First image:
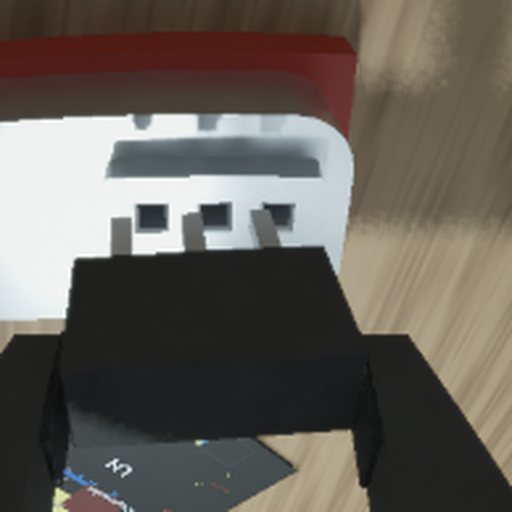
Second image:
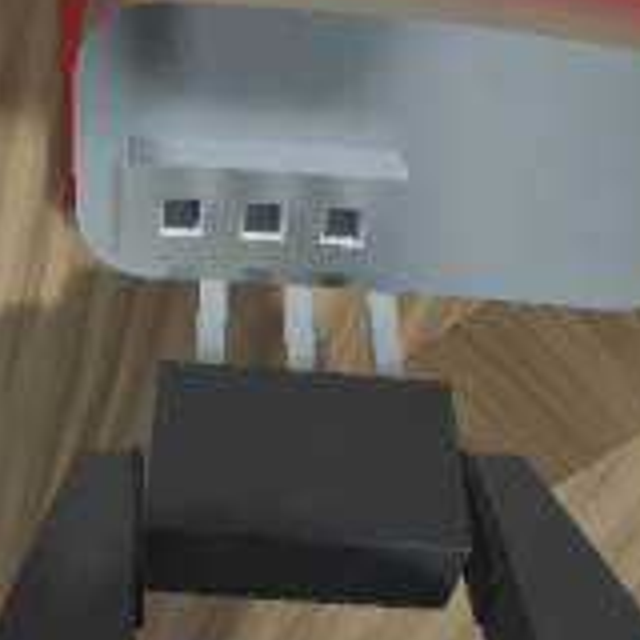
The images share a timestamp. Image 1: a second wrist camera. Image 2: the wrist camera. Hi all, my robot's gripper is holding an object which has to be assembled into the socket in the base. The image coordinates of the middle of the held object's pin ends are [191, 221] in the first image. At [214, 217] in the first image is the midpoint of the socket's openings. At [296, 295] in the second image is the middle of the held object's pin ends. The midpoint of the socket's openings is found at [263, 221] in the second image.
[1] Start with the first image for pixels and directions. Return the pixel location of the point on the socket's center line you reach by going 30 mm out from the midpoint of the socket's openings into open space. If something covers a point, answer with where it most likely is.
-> [223, 315]
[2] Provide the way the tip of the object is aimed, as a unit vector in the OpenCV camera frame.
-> [-0.09, -0.65, 0.75]
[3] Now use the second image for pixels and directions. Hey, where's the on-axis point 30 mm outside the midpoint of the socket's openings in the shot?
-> [277, 356]
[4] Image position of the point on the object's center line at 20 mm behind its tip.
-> [300, 398]
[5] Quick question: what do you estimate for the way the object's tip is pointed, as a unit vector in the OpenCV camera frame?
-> [0.09, -0.80, 0.59]
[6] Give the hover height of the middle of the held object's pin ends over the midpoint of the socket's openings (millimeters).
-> 10.4
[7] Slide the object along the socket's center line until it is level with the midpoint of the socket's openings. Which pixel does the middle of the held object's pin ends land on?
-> [291, 253]
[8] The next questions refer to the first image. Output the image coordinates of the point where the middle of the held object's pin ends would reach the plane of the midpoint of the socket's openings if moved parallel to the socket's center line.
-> [190, 192]
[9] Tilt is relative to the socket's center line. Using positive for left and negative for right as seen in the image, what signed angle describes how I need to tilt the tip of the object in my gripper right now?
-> -2.9°
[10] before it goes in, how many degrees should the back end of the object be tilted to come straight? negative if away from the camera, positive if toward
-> -3.5°
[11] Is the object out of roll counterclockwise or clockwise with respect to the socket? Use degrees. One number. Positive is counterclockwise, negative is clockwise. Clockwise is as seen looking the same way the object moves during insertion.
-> 0.9
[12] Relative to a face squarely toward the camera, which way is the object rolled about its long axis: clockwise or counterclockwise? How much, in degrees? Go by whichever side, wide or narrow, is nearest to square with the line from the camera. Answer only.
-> 5.9° clockwise
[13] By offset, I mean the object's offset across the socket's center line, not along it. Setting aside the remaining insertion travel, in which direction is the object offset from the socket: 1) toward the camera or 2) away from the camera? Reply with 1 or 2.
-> 1
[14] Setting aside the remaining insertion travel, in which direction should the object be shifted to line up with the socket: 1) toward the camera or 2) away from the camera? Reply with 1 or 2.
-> 2
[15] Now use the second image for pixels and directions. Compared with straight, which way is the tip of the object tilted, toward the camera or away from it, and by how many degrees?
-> Toward the camera, 3.0°
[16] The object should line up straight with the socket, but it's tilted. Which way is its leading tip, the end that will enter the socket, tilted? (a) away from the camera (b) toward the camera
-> b
